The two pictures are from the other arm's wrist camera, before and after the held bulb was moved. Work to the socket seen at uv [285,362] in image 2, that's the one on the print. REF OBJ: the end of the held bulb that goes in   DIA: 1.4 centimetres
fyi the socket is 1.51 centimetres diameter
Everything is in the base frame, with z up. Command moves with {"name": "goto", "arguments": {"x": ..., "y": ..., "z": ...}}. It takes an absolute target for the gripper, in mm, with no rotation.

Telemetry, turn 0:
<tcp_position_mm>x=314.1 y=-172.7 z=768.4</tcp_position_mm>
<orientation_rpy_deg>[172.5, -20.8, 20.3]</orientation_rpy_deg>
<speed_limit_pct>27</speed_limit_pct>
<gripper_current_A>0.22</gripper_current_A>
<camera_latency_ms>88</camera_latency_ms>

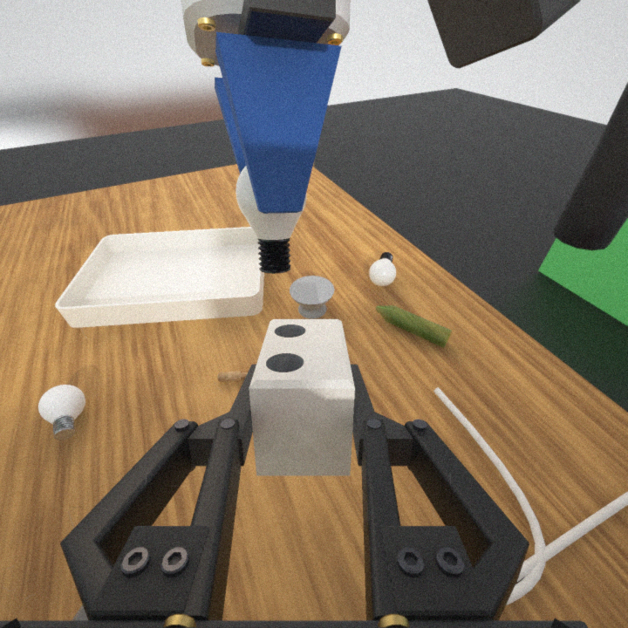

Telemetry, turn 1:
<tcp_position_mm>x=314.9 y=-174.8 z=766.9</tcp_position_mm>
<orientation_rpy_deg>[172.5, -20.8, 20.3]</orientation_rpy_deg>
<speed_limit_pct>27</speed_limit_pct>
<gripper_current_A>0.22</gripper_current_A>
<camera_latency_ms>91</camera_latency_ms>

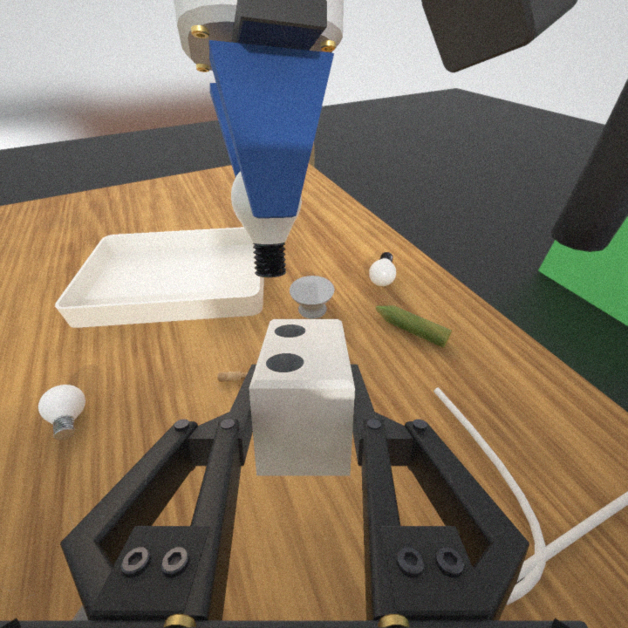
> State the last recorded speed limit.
27%
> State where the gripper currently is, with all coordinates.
x=314.9 y=-174.8 z=766.9
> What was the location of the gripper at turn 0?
x=314.1 y=-172.7 z=768.4
